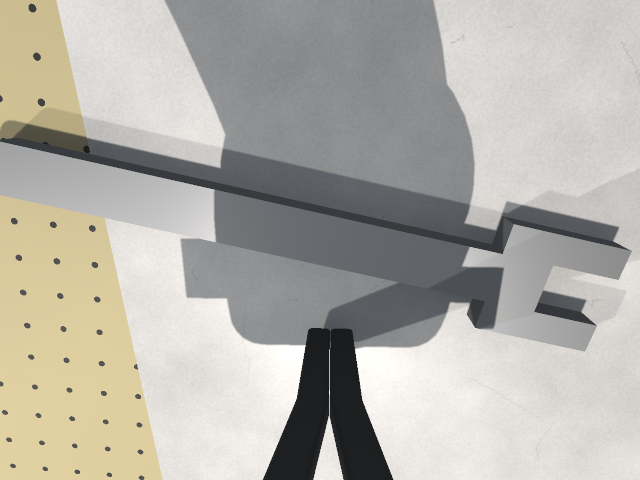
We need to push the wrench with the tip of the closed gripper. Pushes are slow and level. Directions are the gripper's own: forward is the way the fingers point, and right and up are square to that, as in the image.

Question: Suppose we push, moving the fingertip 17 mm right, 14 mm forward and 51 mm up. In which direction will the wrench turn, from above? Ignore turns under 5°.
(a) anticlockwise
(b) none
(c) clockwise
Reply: a
